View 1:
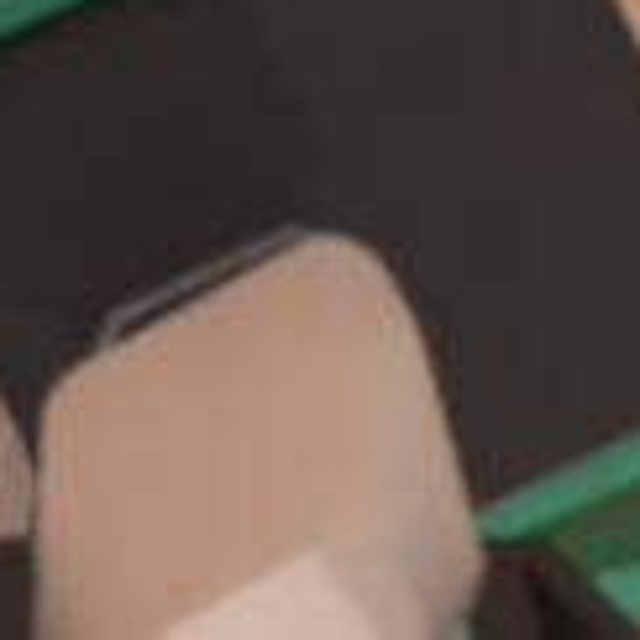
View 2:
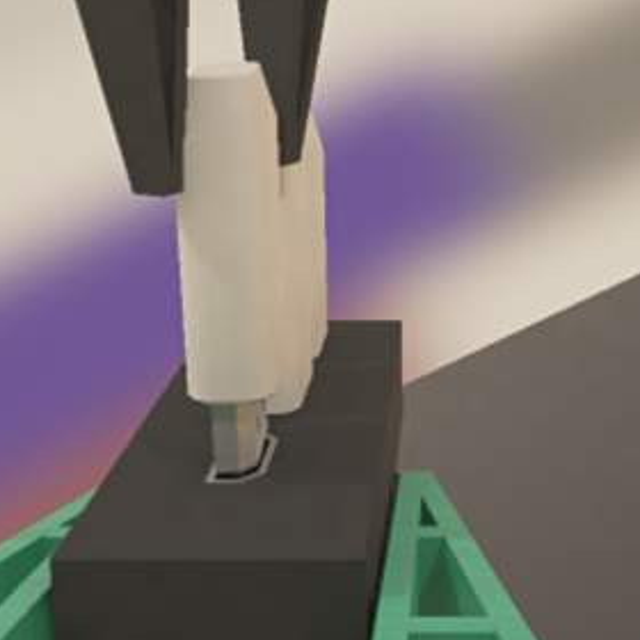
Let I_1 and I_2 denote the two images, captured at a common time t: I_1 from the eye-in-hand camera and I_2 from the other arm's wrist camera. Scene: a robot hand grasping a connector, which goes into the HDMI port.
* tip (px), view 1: (227, 331)
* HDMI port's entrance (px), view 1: (226, 322)
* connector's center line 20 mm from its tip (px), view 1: (241, 464)
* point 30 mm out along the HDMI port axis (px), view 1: (221, 544)
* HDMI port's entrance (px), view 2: (244, 455)
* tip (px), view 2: (243, 447)
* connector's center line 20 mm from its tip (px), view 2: (234, 283)
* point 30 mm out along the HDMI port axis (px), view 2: (233, 203)
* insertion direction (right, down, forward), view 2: [0.00, 0.97, 0.24]
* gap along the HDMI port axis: 1 mm
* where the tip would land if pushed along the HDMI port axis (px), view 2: (243, 455)
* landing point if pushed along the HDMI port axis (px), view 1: (227, 325)
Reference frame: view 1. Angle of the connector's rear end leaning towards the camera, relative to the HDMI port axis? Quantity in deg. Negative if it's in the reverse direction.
1
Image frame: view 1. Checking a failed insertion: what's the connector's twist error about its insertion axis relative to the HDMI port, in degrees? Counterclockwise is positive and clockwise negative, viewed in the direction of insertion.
2°
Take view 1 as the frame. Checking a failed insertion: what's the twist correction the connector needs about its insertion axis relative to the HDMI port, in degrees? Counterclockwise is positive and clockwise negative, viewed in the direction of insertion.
-2°
